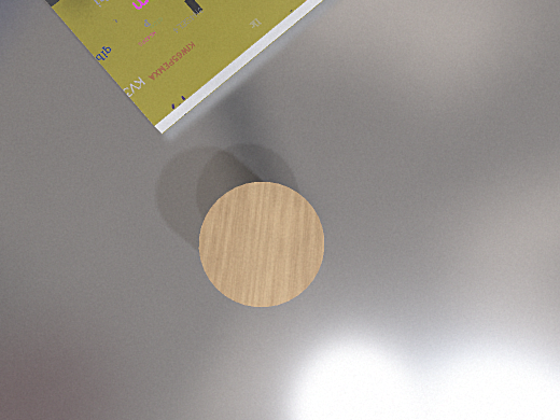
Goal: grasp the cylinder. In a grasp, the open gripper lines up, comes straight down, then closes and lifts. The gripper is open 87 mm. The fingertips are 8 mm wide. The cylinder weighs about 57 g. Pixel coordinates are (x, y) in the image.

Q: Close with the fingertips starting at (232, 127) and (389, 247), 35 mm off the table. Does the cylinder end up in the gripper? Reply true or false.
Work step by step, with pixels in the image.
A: Way in: clear.
Between the pads: nothing. They close 4 mm to the side of it.
Answer: false
